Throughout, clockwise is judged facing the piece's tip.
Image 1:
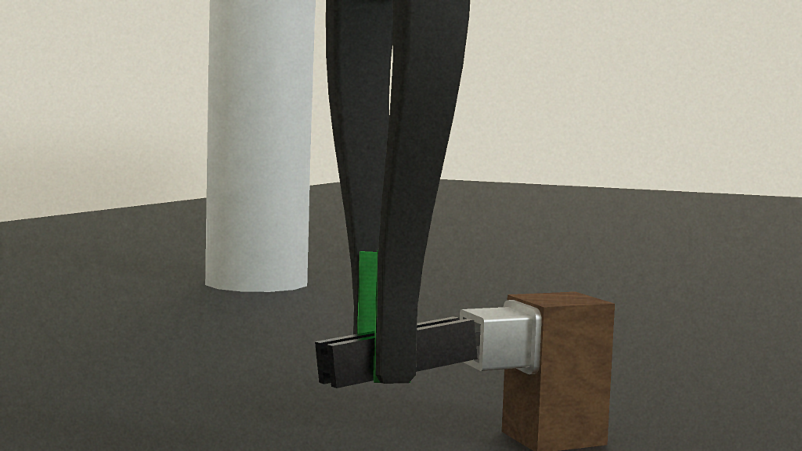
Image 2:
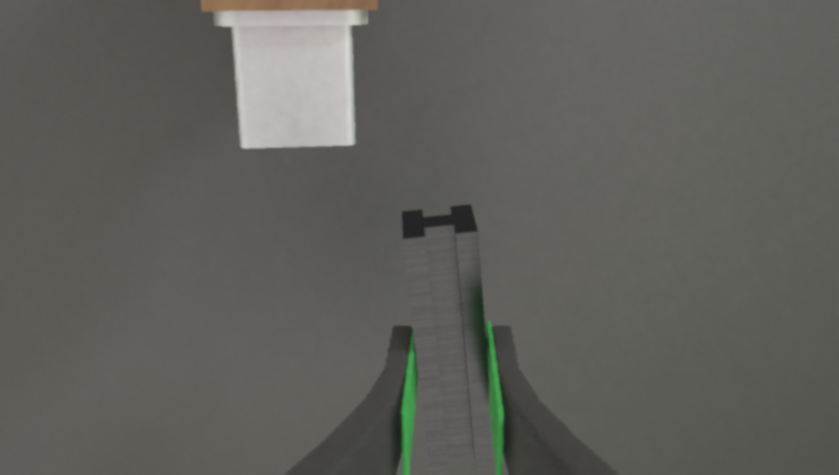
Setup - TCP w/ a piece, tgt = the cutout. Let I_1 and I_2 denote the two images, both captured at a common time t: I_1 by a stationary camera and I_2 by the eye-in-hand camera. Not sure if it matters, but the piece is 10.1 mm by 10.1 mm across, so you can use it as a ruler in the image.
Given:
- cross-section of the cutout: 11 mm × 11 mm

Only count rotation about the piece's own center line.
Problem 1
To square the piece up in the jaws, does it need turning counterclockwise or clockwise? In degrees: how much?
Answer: 4.1° clockwise

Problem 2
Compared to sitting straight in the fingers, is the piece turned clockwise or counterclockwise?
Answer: Counterclockwise
